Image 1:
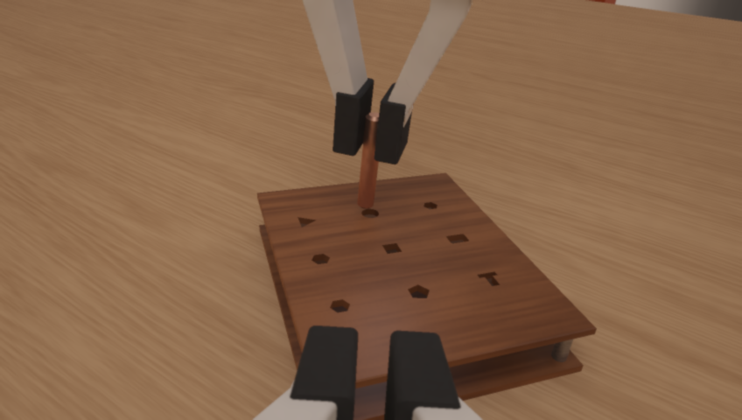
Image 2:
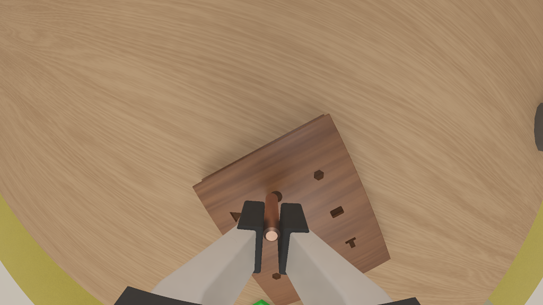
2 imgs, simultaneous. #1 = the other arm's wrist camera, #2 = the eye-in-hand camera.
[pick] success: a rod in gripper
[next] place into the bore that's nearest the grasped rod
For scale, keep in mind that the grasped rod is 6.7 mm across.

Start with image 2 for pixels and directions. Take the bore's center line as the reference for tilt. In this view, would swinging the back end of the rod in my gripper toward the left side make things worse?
No
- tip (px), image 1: x=365, y=205
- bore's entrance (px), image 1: x=370, y=213
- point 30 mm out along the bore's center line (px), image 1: x=374, y=145
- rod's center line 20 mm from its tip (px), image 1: x=369, y=162
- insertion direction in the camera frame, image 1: [-0.05, 0.86, 0.51]
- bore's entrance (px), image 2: x=276, y=196
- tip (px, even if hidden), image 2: x=271, y=198
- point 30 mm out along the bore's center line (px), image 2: x=273, y=220
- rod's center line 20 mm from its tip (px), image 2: x=271, y=214
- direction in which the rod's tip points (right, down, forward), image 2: [0.00, -0.18, 0.98]
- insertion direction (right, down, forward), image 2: [0.05, -0.15, 0.99]
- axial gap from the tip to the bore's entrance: 3.0 mm
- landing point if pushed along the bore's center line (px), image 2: x=271, y=196
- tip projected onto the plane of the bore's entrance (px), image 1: x=364, y=212
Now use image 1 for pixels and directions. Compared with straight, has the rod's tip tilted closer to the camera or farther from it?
Farther from the camera.
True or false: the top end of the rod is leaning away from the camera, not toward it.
False
